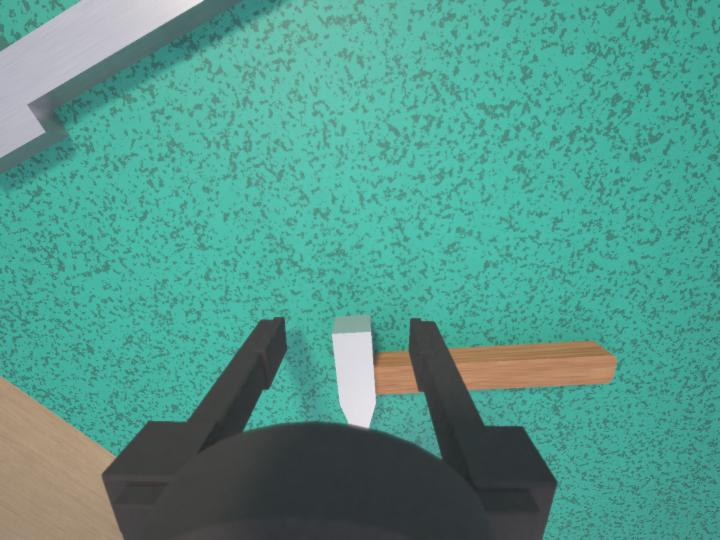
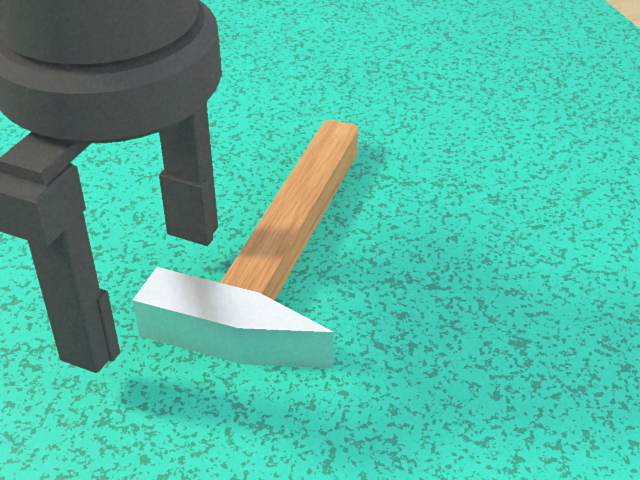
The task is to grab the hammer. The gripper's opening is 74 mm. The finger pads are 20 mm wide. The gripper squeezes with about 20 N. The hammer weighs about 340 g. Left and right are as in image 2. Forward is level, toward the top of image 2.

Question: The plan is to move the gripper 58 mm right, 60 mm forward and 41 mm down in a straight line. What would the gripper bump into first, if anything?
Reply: The hammer
